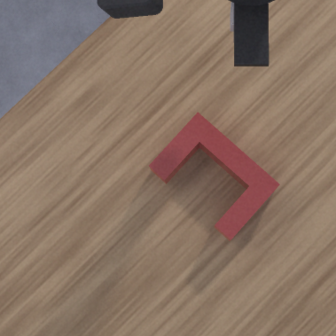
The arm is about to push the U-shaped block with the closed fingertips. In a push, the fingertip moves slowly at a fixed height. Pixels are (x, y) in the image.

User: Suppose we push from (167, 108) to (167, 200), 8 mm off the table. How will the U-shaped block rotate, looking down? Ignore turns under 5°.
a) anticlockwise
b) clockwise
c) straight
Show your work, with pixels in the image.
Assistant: In the image, it goes mostly down.
The center of mass is at (219, 171).
The push's line passes left of the center of mass.
Pushing down, left of the center of mass, turns it counterclockwise.
Answer: a
